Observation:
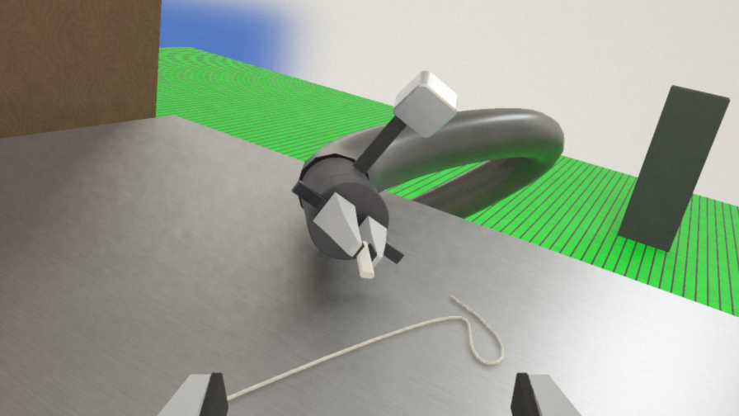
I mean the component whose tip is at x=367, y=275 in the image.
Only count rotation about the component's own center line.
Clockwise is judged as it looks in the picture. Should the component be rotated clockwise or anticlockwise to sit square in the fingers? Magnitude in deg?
29° clockwise
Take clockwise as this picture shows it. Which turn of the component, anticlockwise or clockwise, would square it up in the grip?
Clockwise
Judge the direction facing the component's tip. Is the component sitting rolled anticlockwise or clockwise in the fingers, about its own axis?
Anticlockwise
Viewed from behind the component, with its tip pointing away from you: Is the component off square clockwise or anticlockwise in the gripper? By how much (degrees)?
29° clockwise
